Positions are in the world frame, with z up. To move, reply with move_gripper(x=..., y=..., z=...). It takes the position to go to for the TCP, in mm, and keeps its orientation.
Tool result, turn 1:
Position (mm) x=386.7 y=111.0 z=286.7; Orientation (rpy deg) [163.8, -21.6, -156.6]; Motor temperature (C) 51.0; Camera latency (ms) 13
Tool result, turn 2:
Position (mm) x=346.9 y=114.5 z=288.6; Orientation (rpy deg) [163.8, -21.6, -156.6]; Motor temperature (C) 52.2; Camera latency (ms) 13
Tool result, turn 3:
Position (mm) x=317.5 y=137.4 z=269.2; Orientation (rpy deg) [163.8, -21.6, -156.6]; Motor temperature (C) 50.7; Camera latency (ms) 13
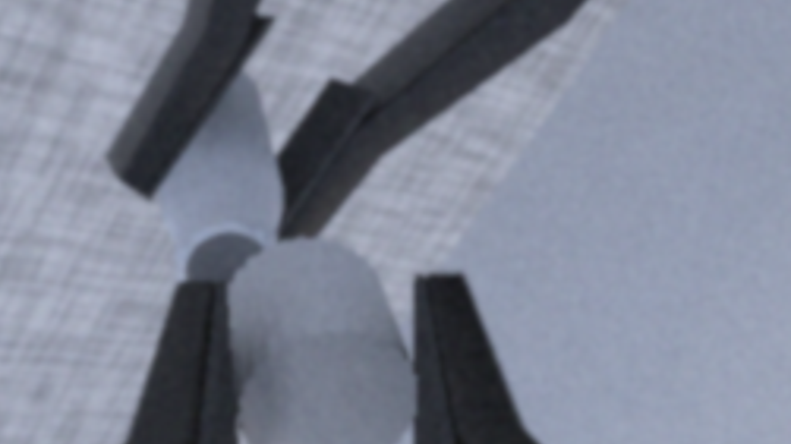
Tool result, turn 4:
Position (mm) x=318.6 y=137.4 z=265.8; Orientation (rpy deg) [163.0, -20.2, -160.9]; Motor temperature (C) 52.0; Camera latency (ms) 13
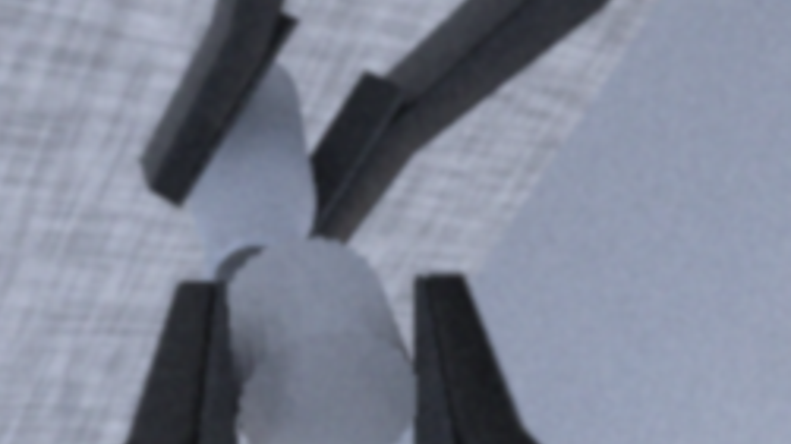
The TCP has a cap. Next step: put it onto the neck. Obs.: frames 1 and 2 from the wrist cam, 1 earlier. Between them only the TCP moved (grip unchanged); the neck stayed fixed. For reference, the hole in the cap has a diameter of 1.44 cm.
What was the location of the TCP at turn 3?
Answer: x=317.5 y=137.4 z=269.2

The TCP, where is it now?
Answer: x=318.6 y=137.4 z=265.8
